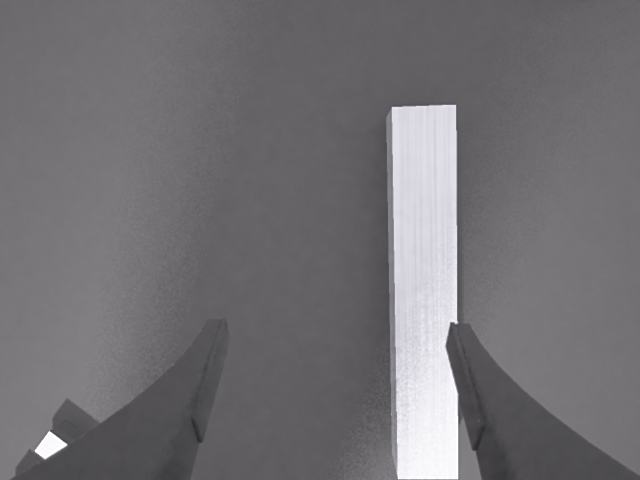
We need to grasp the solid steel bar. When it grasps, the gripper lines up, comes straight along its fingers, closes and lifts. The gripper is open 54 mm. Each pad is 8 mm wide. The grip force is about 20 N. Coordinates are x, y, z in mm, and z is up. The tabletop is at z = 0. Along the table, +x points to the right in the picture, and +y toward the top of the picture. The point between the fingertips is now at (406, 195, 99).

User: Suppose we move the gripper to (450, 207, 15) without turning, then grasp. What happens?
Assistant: It's held firmly, and lifts cleanly.

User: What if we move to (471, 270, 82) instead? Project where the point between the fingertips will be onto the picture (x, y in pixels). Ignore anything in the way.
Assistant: (580, 39)

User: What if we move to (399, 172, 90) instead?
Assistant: (310, 406)

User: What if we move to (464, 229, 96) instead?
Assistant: (577, 193)

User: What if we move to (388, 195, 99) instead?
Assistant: (264, 330)
